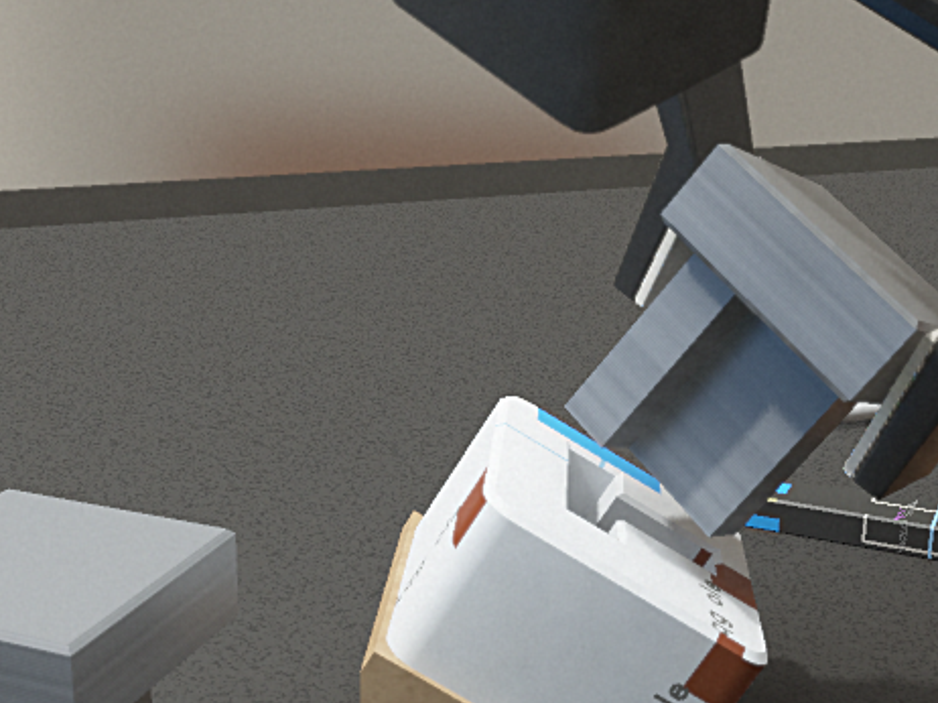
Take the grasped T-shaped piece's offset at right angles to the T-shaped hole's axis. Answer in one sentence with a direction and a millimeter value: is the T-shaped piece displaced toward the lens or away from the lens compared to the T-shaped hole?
It is displaced 5.3 mm toward the lens.
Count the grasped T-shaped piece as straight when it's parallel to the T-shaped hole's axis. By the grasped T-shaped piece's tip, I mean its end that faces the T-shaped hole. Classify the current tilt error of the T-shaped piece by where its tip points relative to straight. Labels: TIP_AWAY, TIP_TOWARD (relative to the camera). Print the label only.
TIP_AWAY
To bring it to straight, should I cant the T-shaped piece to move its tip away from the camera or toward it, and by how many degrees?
Tip toward the camera, 2°
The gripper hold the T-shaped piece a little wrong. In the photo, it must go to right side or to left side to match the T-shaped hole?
Right side
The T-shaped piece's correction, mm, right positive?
2.2 mm
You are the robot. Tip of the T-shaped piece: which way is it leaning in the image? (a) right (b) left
b
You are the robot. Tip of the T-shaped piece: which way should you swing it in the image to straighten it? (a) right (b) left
a
